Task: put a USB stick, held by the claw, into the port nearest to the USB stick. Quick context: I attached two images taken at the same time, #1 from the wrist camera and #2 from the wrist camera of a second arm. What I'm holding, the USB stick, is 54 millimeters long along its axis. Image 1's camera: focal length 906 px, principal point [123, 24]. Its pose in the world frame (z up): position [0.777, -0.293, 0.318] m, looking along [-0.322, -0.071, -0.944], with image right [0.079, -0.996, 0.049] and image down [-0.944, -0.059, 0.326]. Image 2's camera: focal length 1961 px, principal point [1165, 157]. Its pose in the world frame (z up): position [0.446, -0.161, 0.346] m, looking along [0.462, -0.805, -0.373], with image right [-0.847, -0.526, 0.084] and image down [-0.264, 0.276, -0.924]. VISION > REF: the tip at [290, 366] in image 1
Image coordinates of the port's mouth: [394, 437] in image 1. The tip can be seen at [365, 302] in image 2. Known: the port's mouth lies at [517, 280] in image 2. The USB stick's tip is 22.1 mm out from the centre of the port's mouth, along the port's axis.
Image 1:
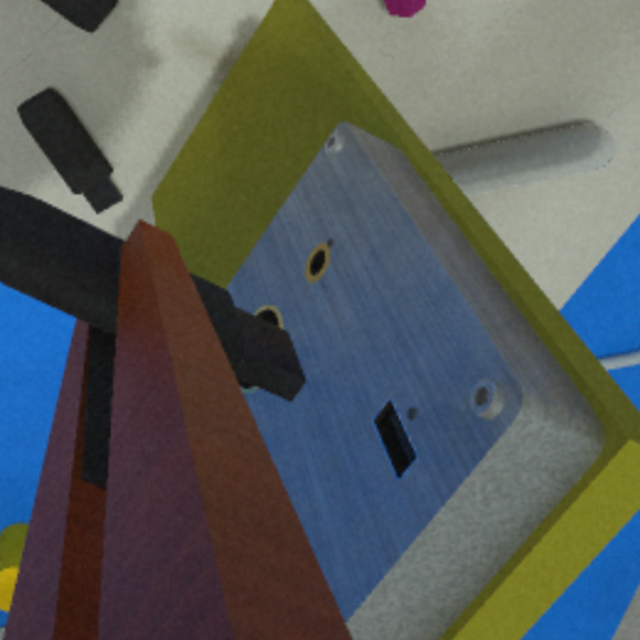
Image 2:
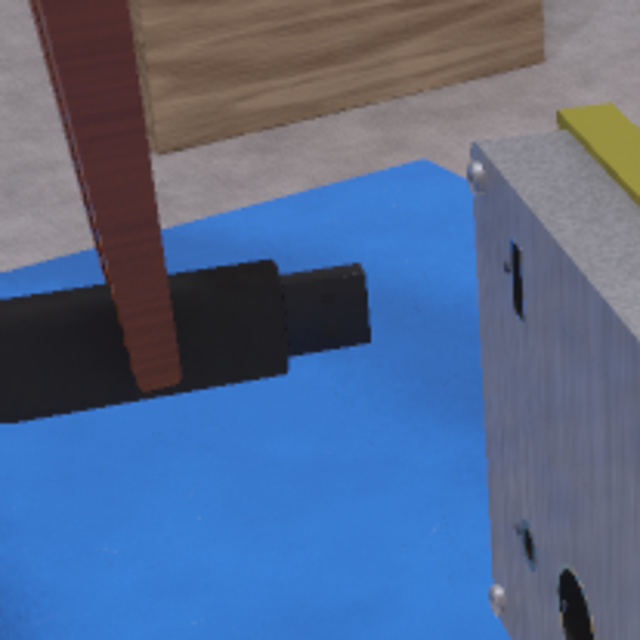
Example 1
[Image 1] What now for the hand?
Move the USB stick 3.6 mm down in the image and 1.0 mm away from the camera. Then slide it straight in.

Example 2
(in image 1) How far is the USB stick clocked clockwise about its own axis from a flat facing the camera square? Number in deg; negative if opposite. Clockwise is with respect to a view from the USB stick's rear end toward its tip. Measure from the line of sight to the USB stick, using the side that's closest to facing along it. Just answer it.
29

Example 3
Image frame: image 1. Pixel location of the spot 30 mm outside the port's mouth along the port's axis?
[236, 369]

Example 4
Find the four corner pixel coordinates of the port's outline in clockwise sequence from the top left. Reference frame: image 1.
[390, 398], [417, 457], [398, 480], [373, 420]

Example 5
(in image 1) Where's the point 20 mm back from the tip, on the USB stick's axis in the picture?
[181, 315]

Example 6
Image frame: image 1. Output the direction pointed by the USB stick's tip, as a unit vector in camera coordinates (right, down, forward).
[0.86, 0.47, 0.20]

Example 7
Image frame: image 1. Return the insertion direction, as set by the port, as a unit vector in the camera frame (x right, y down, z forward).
[0.87, 0.44, 0.20]

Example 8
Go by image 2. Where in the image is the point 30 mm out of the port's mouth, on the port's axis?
[316, 315]

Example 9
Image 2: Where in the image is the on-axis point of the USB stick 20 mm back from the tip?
[223, 326]

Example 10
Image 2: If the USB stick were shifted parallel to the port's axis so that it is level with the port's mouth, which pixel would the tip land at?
[511, 277]

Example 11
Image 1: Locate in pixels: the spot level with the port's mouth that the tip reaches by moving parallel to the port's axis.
[404, 416]

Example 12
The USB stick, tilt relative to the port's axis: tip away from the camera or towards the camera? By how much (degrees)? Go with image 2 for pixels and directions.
1° towards
